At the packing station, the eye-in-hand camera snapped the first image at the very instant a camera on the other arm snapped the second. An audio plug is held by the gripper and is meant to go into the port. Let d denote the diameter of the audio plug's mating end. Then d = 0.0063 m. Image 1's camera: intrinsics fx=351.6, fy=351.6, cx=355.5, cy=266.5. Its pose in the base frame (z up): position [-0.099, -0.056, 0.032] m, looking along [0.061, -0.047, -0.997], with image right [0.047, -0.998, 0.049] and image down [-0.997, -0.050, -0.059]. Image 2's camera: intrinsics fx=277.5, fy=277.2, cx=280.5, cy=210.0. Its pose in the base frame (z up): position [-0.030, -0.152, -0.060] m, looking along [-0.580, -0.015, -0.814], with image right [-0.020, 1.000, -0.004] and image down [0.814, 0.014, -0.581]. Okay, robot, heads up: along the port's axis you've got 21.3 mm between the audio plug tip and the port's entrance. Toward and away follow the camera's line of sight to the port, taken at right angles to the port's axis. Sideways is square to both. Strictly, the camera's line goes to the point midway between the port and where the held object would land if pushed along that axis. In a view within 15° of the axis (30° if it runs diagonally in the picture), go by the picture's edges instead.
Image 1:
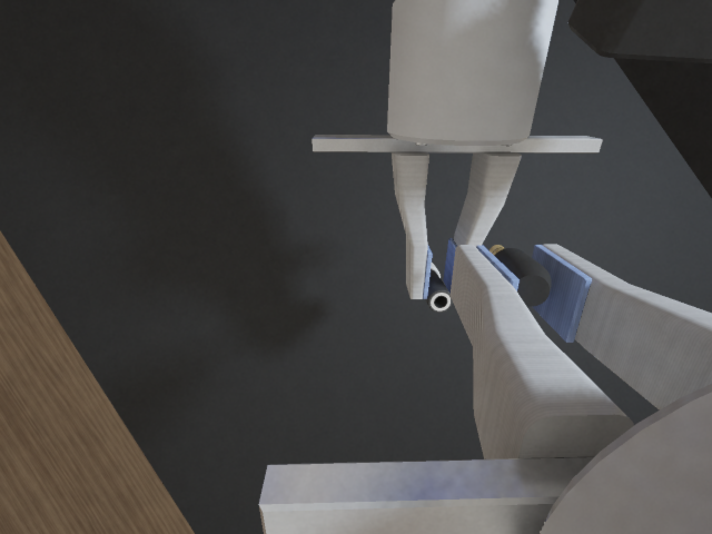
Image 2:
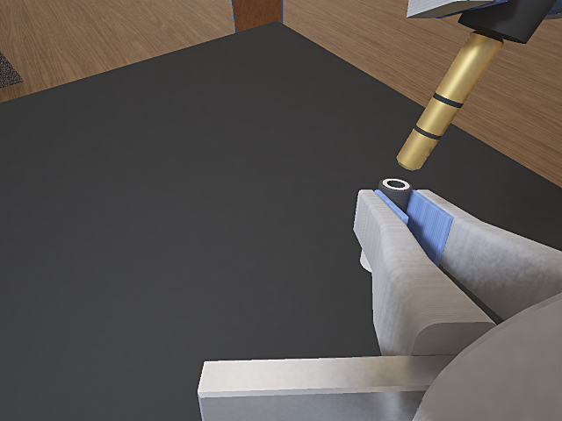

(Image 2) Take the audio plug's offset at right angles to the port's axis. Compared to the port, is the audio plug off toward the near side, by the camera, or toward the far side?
Toward the near side, 36.5 mm.
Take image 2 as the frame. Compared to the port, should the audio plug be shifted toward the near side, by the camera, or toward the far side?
Toward the far side, 36.5 mm.
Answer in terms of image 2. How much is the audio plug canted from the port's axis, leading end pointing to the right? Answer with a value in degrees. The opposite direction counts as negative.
-17
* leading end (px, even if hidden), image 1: [496, 252]
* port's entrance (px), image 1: [440, 301]
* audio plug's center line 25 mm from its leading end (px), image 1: [507, 263]
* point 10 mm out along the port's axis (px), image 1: [446, 311]
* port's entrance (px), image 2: [395, 184]
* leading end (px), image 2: [406, 165]
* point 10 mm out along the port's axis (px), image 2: [401, 160]
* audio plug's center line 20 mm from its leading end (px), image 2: [456, 85]
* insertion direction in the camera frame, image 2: [0.00, 0.86, 0.52]
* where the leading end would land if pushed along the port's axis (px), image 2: [389, 233]
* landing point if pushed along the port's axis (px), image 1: [478, 238]
